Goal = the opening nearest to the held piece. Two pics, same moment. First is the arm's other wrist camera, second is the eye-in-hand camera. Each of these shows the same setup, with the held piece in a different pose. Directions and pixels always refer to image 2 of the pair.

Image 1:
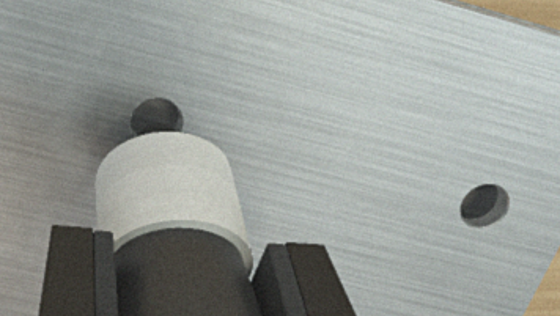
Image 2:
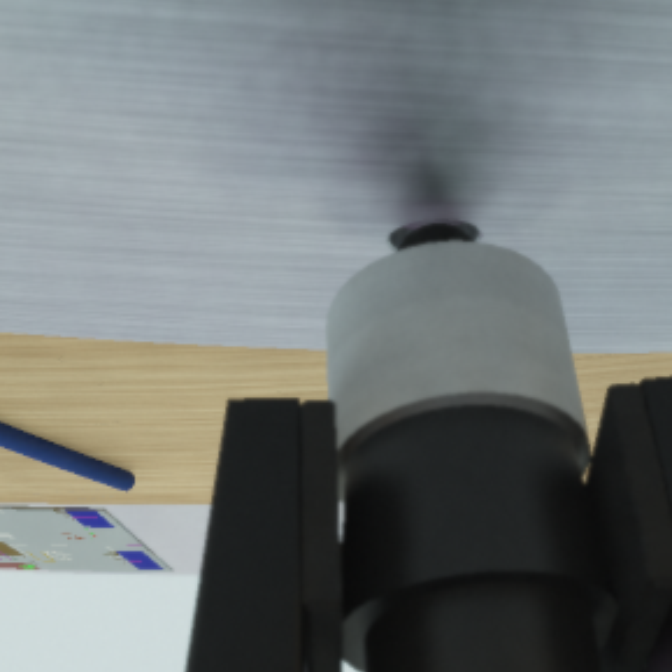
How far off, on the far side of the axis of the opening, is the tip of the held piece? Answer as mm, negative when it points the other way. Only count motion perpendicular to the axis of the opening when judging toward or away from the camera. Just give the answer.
-1.8
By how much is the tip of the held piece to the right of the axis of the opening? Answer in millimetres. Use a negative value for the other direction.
0.1
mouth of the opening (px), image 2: (434, 239)
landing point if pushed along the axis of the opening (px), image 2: (434, 231)

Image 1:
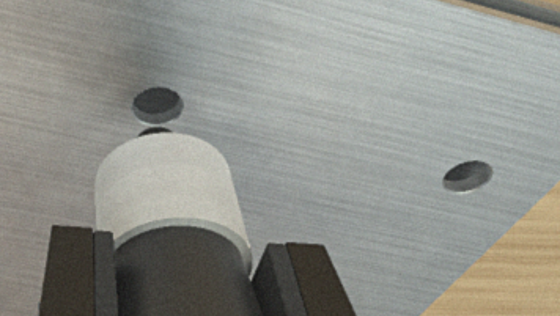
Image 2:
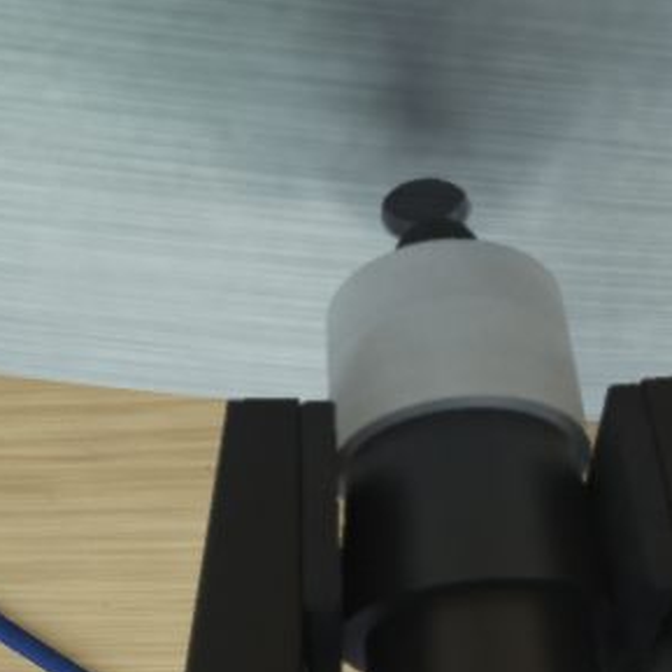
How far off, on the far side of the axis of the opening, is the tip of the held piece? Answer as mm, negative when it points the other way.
-2.0
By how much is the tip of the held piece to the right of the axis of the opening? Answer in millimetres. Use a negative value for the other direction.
0.7
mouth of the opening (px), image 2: (425, 212)
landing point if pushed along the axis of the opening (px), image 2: (430, 196)

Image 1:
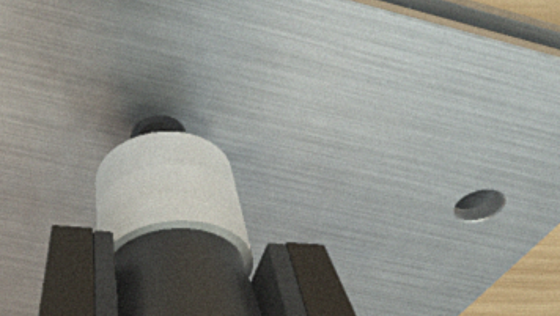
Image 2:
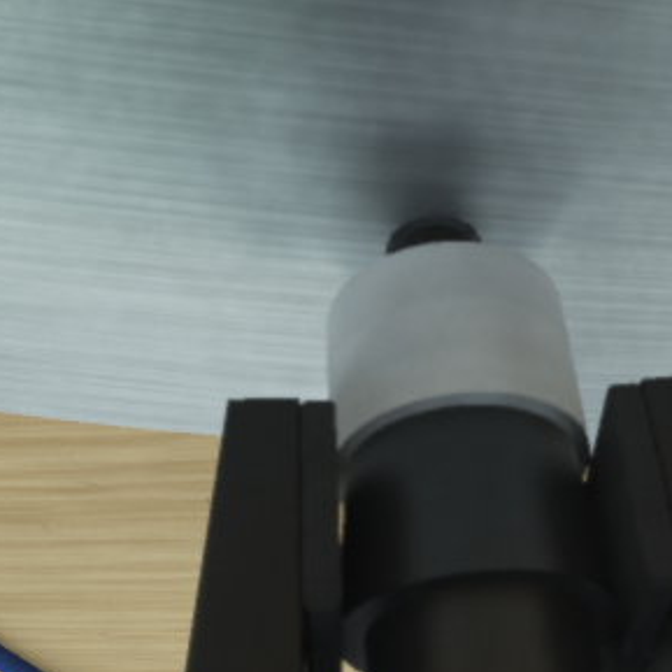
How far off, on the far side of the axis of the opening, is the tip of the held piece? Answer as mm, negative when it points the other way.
-0.1
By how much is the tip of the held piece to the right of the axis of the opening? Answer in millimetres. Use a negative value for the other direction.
0.2
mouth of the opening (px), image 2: (433, 249)
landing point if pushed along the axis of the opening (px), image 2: (435, 248)

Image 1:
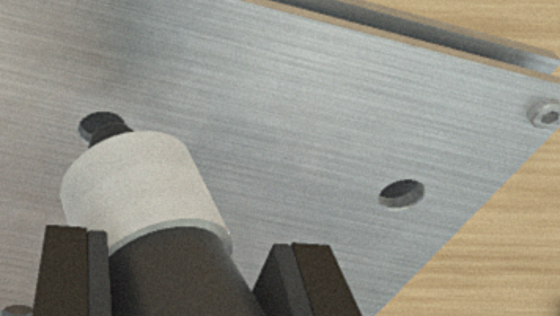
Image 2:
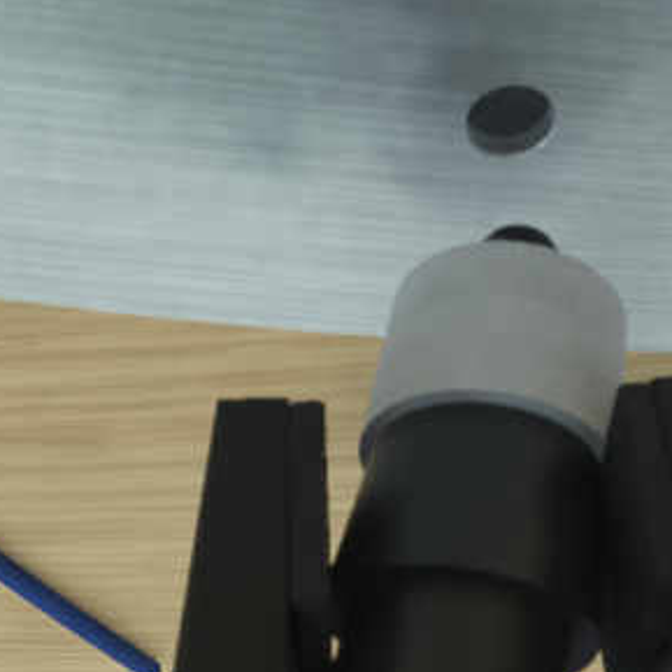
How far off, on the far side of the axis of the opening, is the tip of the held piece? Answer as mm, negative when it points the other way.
7.2
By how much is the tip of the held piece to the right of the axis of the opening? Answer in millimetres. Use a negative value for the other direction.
-1.5
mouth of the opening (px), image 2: (511, 122)
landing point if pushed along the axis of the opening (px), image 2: (506, 181)

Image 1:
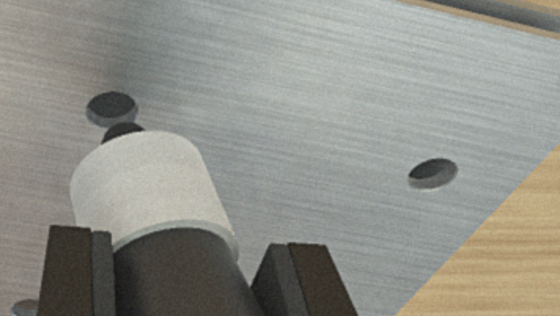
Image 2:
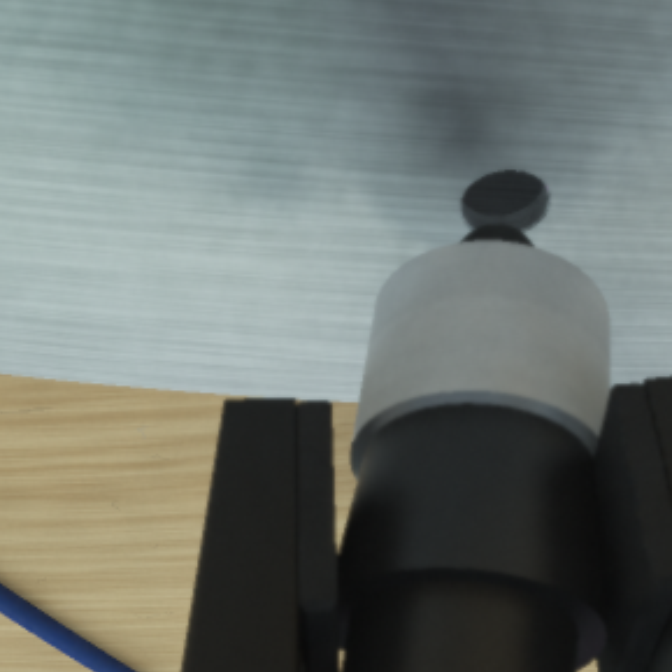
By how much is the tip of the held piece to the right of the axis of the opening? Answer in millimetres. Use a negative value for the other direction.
-1.5
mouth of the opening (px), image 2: (505, 204)
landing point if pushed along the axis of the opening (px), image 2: (489, 206)
